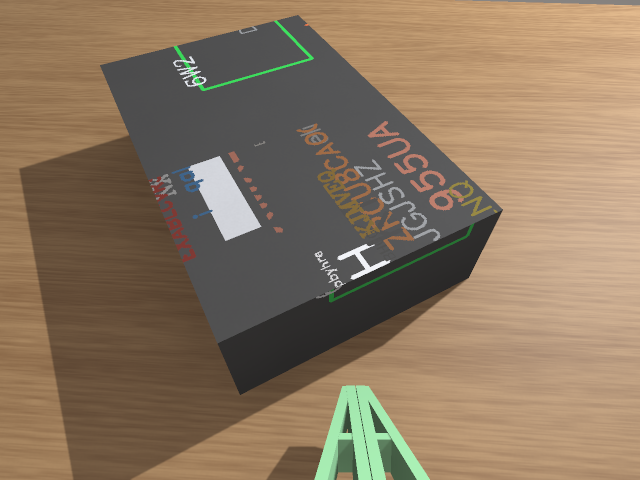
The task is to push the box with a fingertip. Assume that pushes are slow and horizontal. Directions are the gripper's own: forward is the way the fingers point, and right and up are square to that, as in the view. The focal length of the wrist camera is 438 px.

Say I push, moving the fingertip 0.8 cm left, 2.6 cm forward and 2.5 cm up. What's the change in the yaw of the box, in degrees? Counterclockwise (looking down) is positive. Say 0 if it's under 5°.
0
